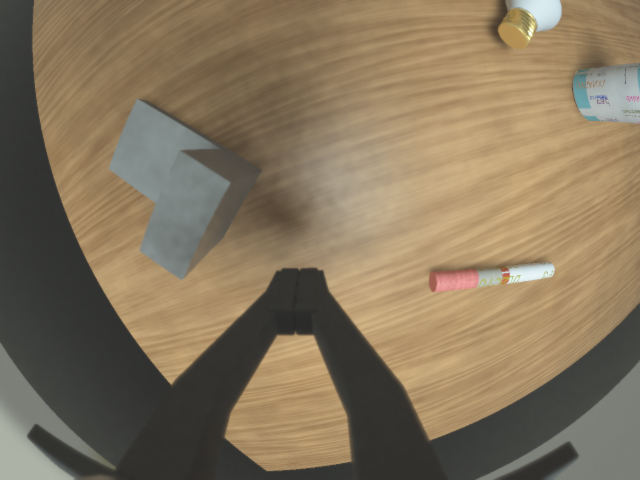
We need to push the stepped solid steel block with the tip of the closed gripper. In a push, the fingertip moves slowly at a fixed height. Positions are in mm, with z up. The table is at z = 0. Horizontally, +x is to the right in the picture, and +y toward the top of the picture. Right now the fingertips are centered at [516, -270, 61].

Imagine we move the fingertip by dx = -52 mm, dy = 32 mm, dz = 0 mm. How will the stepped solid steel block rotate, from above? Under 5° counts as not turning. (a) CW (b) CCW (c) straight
c

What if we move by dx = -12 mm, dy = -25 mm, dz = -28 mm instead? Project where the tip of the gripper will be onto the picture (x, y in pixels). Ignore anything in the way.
[285, 293]

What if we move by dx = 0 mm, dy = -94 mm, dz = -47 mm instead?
[307, 351]

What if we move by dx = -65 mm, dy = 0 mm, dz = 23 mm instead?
[165, 297]

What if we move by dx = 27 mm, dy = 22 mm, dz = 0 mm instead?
[355, 237]
